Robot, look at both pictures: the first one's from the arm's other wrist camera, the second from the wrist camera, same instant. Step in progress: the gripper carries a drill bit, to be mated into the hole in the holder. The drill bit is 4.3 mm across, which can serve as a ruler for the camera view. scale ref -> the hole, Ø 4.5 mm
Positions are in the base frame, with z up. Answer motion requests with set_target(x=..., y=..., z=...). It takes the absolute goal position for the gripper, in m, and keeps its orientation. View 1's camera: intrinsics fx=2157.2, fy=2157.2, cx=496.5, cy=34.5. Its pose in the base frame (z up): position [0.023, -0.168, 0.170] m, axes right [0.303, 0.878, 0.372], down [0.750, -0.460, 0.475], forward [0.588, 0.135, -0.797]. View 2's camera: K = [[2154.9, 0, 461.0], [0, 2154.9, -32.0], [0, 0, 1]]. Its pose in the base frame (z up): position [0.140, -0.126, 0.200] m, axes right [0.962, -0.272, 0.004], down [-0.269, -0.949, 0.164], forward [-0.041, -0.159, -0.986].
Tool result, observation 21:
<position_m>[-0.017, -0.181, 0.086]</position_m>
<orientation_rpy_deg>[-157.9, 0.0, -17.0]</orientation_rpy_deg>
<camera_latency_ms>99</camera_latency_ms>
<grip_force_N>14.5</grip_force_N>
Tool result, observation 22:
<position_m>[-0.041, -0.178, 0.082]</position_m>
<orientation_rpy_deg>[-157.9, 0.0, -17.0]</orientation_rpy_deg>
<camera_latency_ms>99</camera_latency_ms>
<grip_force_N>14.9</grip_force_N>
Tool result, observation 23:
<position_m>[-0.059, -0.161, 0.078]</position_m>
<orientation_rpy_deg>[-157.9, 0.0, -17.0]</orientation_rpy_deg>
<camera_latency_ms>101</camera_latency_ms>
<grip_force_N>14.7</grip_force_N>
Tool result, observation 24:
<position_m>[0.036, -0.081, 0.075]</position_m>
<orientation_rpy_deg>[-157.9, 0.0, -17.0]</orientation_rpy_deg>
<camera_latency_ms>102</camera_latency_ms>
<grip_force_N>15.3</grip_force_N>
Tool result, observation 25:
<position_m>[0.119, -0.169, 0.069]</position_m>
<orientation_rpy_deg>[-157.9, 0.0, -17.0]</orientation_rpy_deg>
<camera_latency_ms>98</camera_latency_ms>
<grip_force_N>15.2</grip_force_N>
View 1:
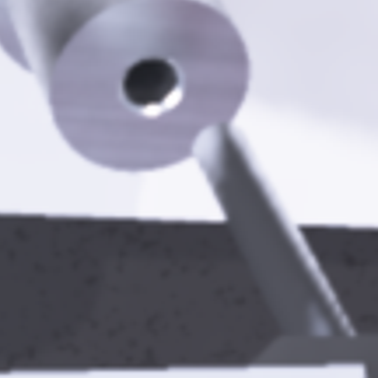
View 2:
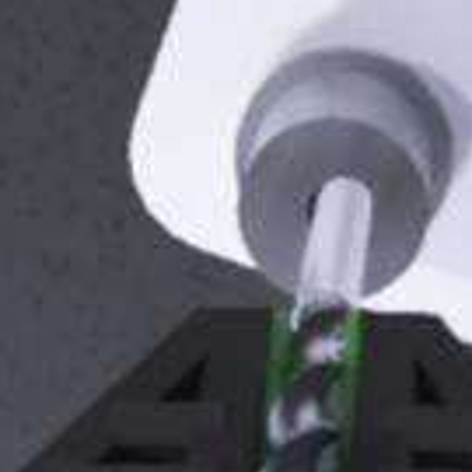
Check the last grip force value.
15.2 N

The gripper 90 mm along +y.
set_target(x=0.119, y=-0.079, z=0.069)

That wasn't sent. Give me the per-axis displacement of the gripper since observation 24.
[0.083, -0.088, -0.006]

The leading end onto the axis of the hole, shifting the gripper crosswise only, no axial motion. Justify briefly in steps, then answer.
Now at [0.119, -0.169, 0.069]
Move by [-0.002, -0.003, 0.000]
x: 0.119 - 0.002 = 0.117
y: -0.169 - 0.003 = -0.172
z: 0.069 + 0.000 = 0.069
Final answer: set_target(x=0.117, y=-0.172, z=0.069)
